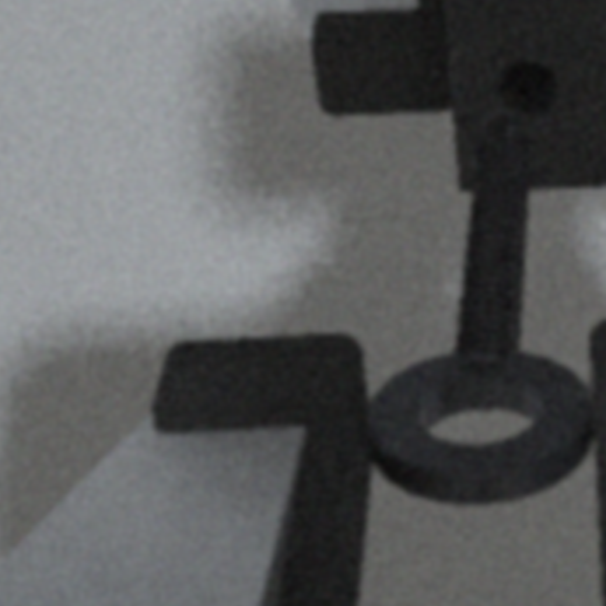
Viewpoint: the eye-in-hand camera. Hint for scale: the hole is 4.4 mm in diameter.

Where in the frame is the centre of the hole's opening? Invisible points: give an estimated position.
(528, 88)
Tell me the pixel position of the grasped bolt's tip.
(505, 133)
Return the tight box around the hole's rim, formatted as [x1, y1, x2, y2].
[499, 61, 557, 115]
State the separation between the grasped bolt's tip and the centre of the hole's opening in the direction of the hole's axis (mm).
7.2 mm
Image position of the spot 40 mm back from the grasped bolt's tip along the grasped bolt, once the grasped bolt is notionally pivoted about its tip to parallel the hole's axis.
(478, 452)
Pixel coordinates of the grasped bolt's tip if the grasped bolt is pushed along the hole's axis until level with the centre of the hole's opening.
(509, 90)
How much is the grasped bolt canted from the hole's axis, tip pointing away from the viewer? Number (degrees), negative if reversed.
0
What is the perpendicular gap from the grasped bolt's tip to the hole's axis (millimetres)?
1.4 mm
